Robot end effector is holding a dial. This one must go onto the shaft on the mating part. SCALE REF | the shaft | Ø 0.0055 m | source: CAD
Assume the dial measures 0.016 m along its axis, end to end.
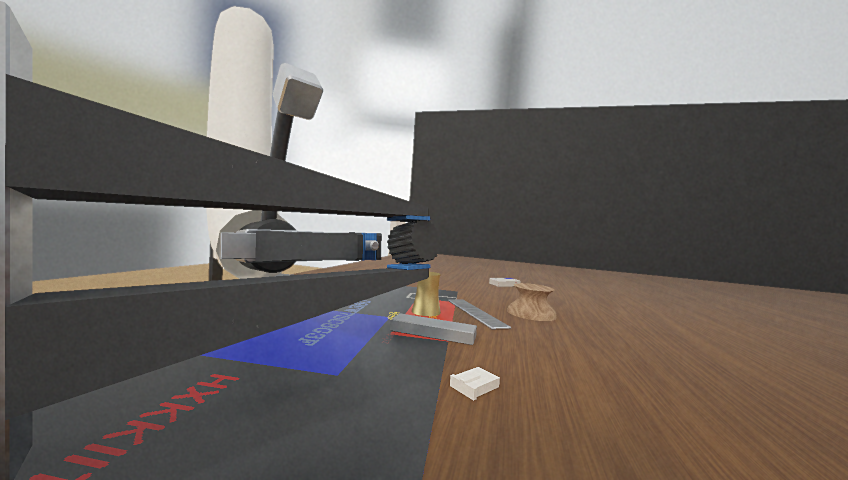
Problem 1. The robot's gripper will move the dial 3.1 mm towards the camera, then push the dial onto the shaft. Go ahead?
Not yet. Swing the dial's rear end 9° down in the image and 5° towards the camera, pivoting on its leading end. Then make that move, and guide it straight on.
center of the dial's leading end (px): [402, 245]
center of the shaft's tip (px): [375, 245]
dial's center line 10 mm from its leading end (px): [416, 241]
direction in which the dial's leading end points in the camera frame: [-0.72, 0.16, 0.67]
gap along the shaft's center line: 19.5 mm
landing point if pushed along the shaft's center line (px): [380, 245]
